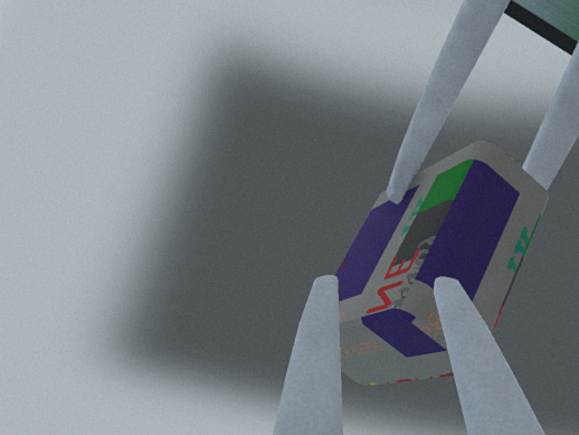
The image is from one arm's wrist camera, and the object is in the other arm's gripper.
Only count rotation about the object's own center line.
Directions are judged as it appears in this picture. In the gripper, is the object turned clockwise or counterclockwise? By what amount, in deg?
14° clockwise
